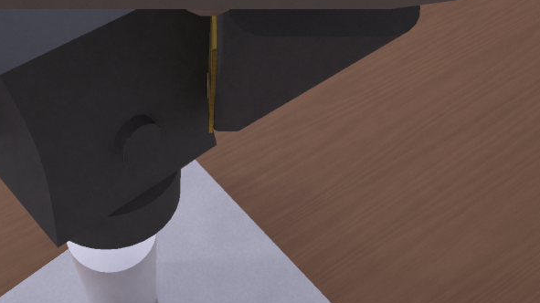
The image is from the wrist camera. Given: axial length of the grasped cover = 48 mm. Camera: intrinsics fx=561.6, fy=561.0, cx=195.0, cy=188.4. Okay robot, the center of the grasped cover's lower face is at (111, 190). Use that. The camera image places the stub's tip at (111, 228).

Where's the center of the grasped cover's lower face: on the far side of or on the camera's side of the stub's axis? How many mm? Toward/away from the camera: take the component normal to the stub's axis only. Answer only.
2 mm to the camera's side

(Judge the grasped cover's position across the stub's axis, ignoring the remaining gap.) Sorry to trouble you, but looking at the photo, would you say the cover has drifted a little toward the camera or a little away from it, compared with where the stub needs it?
toward

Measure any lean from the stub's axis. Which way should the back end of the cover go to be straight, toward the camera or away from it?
Toward the camera, by 10°.

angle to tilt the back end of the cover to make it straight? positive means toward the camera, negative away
+10°

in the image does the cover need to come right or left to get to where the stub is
left
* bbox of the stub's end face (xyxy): [65, 188, 156, 272]
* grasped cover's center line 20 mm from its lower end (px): (100, 122)
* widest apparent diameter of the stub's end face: 92 px
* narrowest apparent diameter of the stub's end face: 83 px
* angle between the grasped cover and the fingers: 16°
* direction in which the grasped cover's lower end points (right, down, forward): [-0.02, 0.60, 0.80]
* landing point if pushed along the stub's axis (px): (118, 233)
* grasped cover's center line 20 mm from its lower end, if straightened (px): (103, 138)
